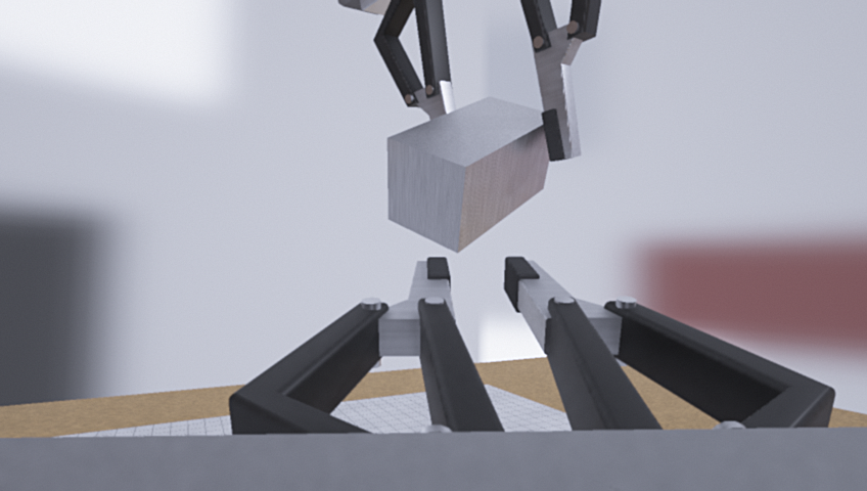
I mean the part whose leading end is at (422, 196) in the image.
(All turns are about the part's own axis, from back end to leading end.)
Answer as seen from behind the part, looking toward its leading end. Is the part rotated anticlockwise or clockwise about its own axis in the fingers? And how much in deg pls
Anticlockwise, 30°
